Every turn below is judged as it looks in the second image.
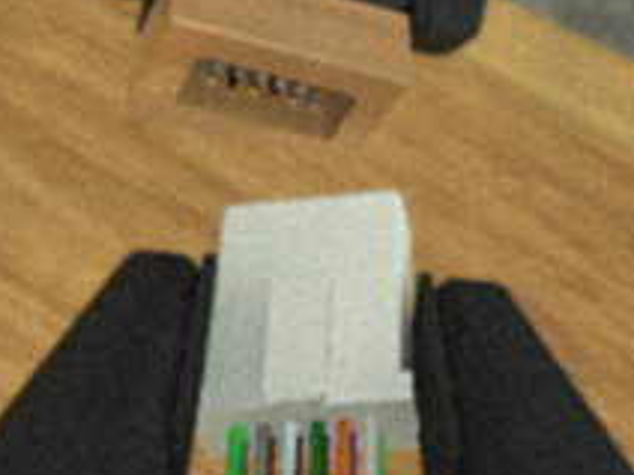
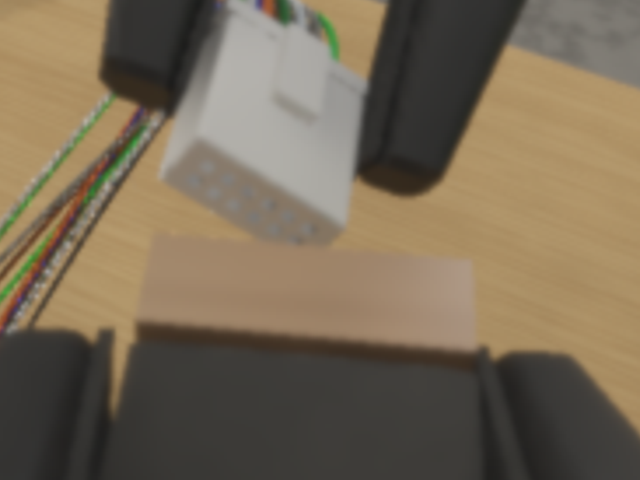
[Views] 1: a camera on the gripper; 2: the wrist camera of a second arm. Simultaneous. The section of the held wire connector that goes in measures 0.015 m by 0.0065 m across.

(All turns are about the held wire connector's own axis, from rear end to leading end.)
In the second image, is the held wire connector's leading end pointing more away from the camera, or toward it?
toward
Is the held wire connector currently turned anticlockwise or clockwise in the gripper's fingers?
clockwise
